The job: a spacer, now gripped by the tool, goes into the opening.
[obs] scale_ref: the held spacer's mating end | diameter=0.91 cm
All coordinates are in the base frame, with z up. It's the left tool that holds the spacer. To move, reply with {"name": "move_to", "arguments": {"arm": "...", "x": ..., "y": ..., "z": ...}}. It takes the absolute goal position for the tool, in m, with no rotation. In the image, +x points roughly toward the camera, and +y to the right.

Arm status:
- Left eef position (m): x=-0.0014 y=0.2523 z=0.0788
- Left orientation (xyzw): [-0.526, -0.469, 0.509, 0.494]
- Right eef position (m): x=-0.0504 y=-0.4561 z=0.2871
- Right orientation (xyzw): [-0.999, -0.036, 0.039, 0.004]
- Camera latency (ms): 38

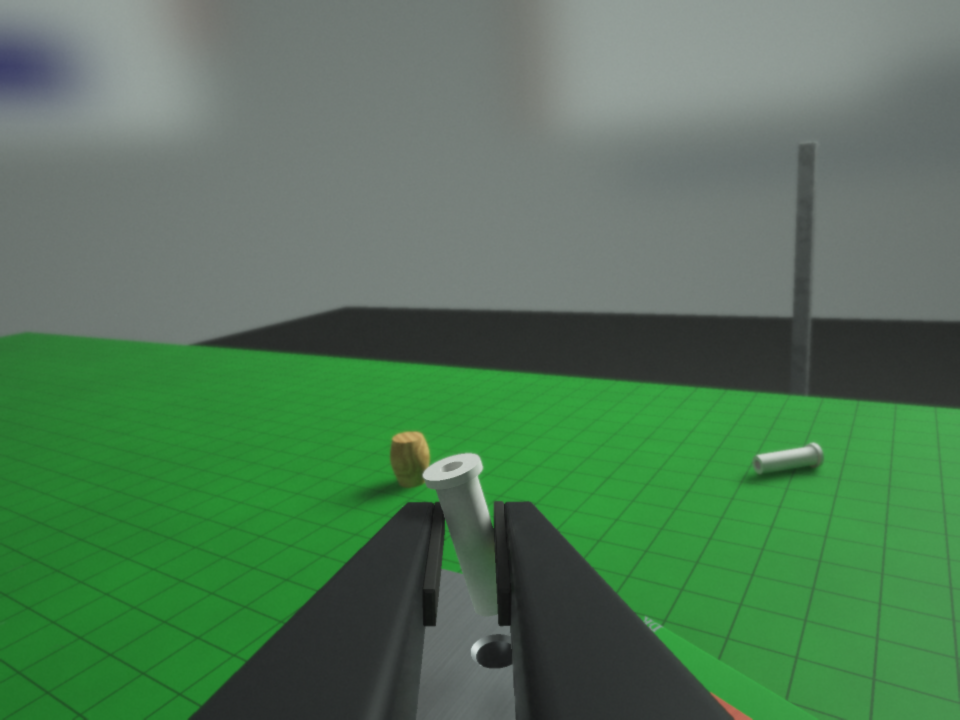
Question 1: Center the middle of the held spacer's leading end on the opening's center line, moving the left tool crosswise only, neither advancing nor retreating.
{"name": "move_to", "arguments": {"arm": "left", "x": -0.0032, "y": 0.2519, "z": 0.0788}}
